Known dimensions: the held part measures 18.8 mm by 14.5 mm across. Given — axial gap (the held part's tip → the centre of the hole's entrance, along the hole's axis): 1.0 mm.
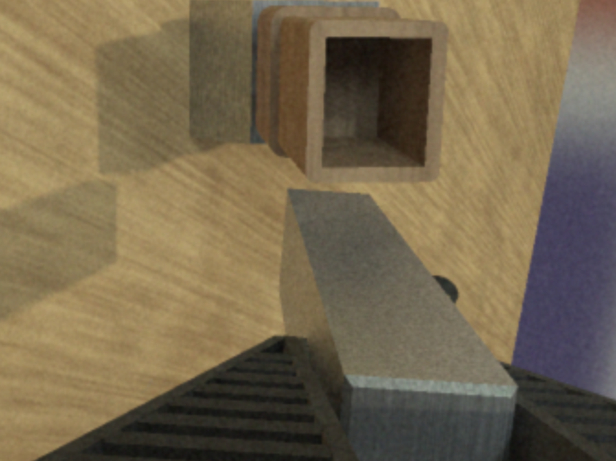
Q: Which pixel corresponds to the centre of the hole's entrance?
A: [376, 103]
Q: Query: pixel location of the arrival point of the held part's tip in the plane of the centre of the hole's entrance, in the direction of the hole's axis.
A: [321, 239]
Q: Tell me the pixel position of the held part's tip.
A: [323, 241]
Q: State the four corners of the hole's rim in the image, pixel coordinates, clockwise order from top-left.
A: [325, 36], [432, 37], [424, 167], [321, 167]
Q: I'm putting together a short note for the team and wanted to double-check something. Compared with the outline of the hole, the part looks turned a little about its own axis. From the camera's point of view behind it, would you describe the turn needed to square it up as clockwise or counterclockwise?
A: Counterclockwise
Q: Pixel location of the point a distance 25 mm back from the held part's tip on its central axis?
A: [341, 286]
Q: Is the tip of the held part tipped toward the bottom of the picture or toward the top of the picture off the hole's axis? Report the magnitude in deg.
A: down, 2°
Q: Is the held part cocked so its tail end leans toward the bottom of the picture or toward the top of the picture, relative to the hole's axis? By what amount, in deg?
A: up, 2°
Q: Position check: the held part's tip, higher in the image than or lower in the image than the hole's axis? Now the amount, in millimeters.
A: lower, 24.7 mm
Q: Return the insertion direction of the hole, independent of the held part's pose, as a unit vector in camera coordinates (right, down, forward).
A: [-0.09, -0.19, 0.98]
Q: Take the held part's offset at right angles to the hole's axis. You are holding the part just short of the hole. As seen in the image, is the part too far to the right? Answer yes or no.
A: No
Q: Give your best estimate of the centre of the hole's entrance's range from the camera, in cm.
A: 14.3 cm
